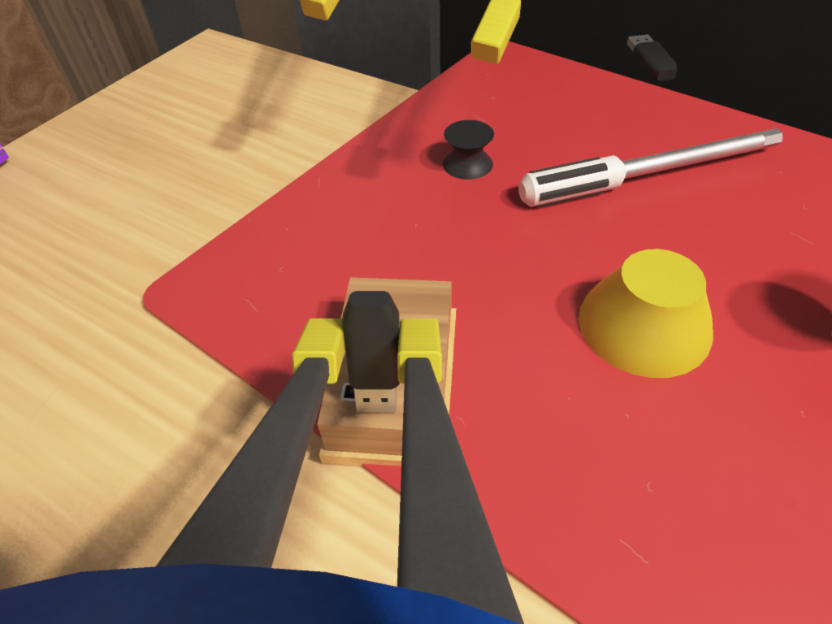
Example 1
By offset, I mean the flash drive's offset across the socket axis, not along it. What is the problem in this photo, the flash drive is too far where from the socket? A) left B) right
B
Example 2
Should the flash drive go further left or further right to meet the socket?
left
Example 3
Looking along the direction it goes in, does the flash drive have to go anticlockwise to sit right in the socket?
No
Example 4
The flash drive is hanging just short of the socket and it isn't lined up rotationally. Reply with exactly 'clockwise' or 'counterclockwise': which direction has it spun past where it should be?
counterclockwise
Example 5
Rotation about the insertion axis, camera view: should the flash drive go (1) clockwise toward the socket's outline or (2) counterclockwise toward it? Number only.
1
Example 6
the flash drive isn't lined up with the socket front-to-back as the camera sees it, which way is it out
forward, toward the camera
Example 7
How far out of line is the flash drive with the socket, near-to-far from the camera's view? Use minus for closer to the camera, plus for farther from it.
-6.3 mm
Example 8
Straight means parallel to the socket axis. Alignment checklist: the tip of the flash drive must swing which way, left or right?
right
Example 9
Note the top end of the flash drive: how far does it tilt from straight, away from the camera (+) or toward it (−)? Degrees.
8°
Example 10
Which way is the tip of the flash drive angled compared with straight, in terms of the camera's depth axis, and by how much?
Toward the camera, 8°
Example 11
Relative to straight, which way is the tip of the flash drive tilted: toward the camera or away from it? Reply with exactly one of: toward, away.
toward
